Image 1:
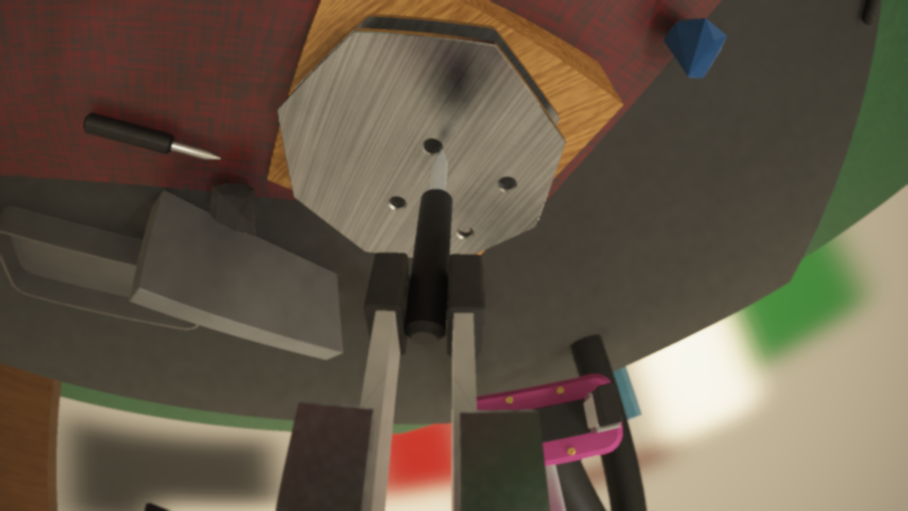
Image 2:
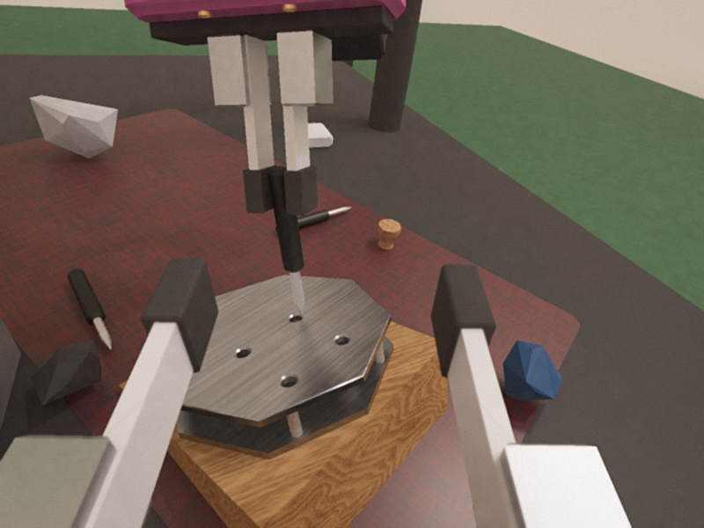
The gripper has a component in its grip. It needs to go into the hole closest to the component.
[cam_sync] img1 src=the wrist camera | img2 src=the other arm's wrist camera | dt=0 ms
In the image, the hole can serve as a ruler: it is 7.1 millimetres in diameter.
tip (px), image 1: x=441, y=150
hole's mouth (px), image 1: x=432, y=147
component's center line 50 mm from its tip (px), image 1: x=432, y=248
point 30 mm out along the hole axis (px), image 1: x=422, y=198
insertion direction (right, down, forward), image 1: [0.07, -0.76, 0.65]
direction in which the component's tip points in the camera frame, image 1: [0.03, -0.76, 0.65]
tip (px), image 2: x=301, y=314
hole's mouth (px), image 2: x=295, y=318
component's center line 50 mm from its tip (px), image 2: x=287, y=228
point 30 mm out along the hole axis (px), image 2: x=285, y=269
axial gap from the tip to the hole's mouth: 0.0023 m
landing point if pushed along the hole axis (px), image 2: x=302, y=317
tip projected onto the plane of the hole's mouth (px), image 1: x=442, y=146
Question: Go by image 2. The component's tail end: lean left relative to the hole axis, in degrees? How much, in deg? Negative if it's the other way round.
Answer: -2
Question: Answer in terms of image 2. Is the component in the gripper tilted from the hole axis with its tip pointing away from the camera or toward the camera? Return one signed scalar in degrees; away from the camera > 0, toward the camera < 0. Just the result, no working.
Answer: 1
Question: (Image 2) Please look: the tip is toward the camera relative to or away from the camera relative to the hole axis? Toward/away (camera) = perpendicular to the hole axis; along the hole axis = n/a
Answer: toward
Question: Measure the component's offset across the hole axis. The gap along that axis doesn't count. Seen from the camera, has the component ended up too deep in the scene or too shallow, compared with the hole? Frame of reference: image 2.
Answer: Too shallow
